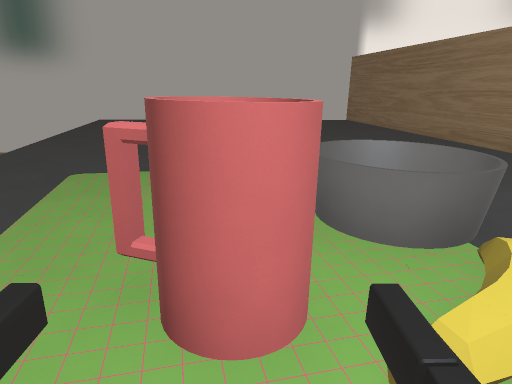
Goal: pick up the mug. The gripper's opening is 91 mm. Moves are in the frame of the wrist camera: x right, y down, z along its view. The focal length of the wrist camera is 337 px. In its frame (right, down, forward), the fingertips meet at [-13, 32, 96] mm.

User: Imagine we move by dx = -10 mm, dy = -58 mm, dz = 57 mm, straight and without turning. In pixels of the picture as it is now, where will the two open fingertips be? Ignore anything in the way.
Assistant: [101, 132] and [303, 135]

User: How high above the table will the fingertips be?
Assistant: 82 mm

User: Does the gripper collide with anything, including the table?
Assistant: Yes
